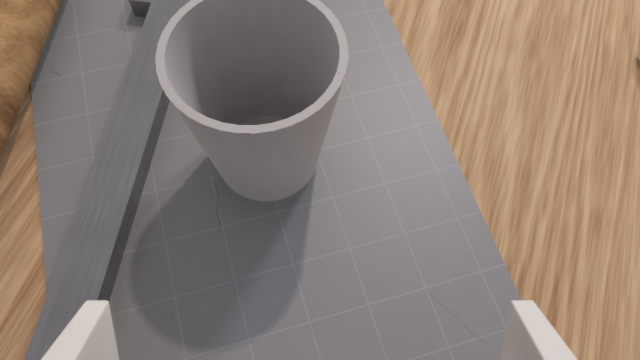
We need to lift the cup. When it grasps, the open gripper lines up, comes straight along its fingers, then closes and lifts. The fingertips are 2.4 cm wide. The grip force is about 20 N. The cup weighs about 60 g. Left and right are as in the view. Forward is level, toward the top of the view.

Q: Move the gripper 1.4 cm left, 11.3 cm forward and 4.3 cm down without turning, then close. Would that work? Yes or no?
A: Yes

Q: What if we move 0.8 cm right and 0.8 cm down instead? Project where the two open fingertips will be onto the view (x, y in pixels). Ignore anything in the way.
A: (153, 342) and (523, 342)

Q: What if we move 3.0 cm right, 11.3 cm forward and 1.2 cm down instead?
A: (252, 42) and (526, 44)

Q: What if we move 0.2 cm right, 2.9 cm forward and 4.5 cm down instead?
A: (173, 280) and (460, 280)

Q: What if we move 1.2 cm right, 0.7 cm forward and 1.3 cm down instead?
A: (171, 321) and (525, 320)
